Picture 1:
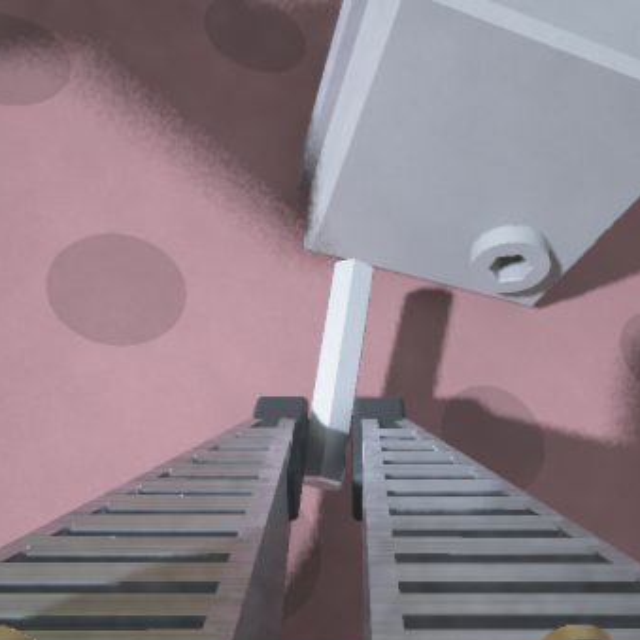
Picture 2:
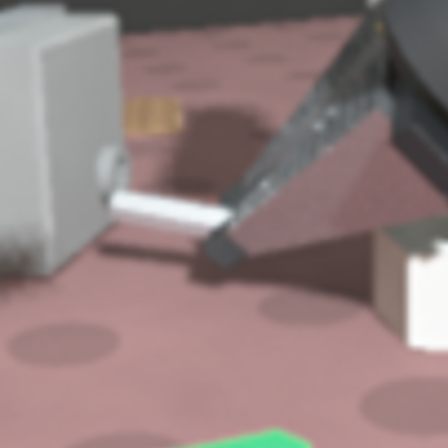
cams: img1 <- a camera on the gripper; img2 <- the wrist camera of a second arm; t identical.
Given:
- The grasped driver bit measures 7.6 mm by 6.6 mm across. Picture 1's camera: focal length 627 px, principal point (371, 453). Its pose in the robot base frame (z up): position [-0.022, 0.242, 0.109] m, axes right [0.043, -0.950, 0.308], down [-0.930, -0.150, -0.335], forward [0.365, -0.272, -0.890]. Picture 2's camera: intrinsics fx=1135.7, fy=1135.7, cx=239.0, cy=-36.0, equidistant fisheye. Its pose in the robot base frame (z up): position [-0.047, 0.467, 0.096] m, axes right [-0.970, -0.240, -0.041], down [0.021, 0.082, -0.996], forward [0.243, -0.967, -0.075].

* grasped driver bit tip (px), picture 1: (354, 268)
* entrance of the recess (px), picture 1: (509, 268)
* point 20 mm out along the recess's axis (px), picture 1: (512, 356)
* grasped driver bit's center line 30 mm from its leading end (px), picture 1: (330, 427)
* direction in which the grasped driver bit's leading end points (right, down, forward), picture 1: [0.13, -0.96, 0.27]
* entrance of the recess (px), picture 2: (121, 174)
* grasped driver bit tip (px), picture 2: (114, 204)
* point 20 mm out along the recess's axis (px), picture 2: (192, 177)
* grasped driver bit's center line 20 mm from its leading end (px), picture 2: (192, 219)
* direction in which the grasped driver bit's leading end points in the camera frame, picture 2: [-0.95, -0.10, 0.28]
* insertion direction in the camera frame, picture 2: [-0.97, 0.02, 0.25]
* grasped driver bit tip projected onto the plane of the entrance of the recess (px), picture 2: (75, 202)
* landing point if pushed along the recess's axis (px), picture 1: (358, 223)
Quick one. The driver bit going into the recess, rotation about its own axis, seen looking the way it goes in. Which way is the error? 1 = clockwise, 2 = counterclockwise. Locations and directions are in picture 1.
2
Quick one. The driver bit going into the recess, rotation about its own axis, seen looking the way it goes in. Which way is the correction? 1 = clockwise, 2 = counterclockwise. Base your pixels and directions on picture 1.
1
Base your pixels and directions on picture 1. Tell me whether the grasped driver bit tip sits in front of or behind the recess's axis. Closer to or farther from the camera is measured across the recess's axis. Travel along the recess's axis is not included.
in front
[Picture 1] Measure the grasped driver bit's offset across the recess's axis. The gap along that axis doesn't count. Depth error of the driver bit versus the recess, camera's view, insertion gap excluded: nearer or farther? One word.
nearer
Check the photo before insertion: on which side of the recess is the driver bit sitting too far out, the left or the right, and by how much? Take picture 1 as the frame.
The left, 29.0 mm
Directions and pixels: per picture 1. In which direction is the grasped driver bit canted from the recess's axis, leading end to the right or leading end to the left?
right
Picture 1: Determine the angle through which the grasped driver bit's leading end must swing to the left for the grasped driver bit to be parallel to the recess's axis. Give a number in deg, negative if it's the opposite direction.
+5
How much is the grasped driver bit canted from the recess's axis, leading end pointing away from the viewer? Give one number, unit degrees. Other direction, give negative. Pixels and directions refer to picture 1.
-6
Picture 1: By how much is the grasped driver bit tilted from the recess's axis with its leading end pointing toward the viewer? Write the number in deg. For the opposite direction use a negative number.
+6
